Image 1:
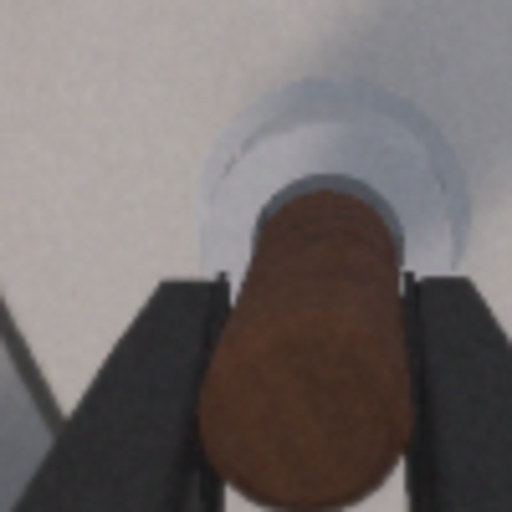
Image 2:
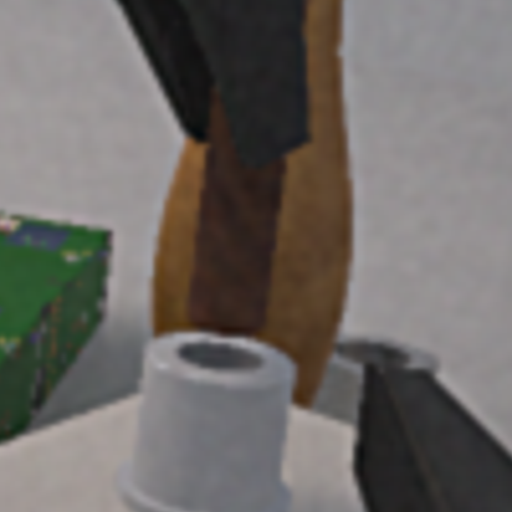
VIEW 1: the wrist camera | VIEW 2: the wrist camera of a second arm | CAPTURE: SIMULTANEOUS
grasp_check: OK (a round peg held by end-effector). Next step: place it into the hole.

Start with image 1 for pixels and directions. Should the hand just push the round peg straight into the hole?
Yes. It's lined up and straight, so push it straight in.
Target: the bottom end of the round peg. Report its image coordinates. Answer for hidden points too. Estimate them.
[326, 258]
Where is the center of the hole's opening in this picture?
[327, 249]
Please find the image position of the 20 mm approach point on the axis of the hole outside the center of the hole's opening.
[321, 296]
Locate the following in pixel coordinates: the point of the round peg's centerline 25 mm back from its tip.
[317, 322]
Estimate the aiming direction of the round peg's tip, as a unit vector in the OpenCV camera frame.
[0.01, -0.08, 1.00]
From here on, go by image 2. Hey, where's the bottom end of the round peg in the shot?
[224, 327]
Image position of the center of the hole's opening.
[220, 356]
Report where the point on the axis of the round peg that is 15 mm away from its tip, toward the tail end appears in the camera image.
[237, 221]
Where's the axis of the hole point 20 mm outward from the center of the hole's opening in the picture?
[238, 214]
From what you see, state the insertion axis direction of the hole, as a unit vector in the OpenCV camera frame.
[-0.08, 0.96, 0.26]
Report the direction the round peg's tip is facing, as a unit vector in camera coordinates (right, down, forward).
[-0.08, 0.96, 0.26]
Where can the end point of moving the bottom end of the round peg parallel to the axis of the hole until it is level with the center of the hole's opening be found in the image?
[220, 356]
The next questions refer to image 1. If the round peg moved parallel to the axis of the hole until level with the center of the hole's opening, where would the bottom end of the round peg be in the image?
[327, 249]
